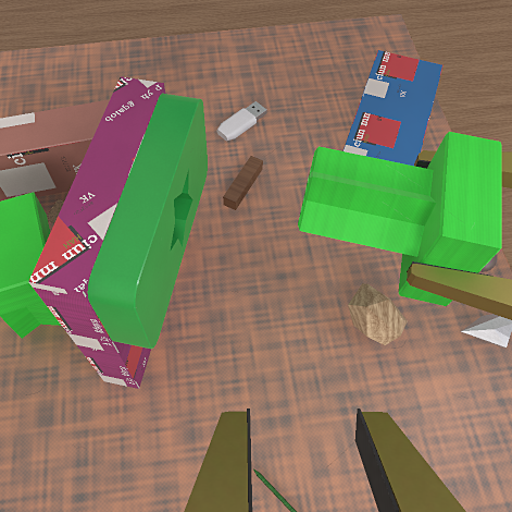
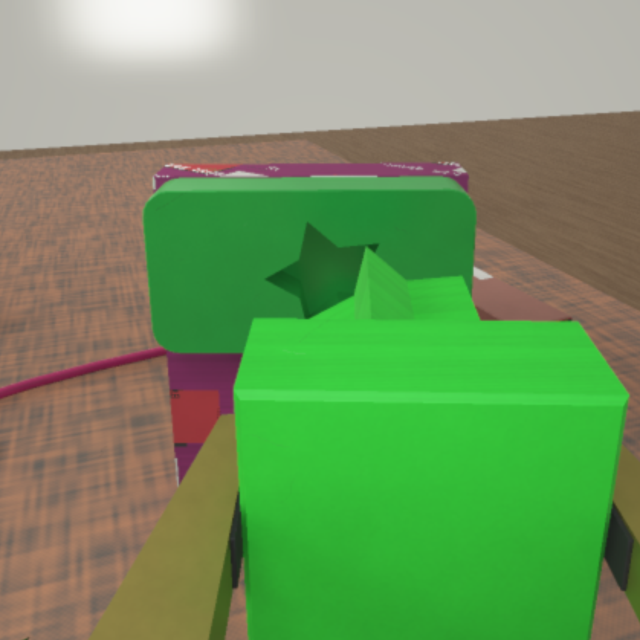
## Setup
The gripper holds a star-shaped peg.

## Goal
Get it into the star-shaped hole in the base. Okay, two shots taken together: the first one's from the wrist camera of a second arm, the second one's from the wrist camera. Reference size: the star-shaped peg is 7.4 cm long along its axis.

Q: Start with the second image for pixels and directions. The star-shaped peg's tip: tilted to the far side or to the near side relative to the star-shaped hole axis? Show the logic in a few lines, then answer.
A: Tip at (390, 318)
50 mm back along its center line: (407, 447)
If it were straight, that would be at (415, 437)
The difference has a component of 9.0 px to the far side
At about 4.9 px/mm, that's 9.0 / 4.9 = 1.8 mm
Its tail end leans asin(1.8 / 50) = 2° that way, so its tip points to the near side
Final answer: near side

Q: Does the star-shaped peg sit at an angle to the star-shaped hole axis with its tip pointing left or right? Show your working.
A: Tip at (390, 318)
50 mm back along its center line: (407, 447)
If it were straight, that would be at (415, 437)
The difference has a component of 8.8 px left
At about 5.69 px/mm, that's 8.8 / 5.69 = 1.5 mm
Its tail end leans asin(1.5 / 50) = 2° that way, so its tip points right
Final answer: right

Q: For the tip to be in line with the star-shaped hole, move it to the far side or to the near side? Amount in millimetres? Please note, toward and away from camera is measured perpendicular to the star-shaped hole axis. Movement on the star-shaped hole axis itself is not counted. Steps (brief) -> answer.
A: The second image: tip at (390, 318), star-shaped hole at (327, 279)
The first image: tip at (305, 192), star-shaped hole at (181, 213)
Let g be the gap along the axis, d the offset away from the second image's camera, and s the offset to the right in the second image
s ≈ 16.6 mm
In the second image it looks 9.6 mm out along the axis: 0.36 g + 0.93 d - 0.1 s = 9.6
In the first image it looks 52.0 mm out along the axis: 0.98 g + 0.19 d + 0.1 s = 52.0
Solving: g = 53.0 mm, d = -8.4 mm
Final answer: far side, 8.4 mm
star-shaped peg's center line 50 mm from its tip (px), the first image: (418, 216)
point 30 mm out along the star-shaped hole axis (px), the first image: (246, 224)
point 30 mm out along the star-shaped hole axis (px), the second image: (327, 317)
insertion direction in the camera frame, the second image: [0.02, -0.29, 0.96]
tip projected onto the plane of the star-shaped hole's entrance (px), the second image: (376, 248)
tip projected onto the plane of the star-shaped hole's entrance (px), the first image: (188, 172)
